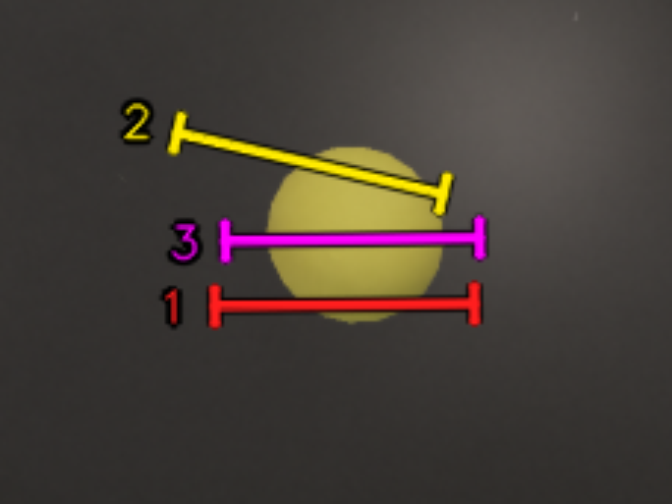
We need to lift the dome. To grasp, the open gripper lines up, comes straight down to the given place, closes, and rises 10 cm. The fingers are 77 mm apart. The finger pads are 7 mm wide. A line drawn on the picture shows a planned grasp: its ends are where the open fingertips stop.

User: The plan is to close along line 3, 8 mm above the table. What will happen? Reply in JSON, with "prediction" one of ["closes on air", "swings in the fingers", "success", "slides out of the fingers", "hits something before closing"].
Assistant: {"prediction": "success"}
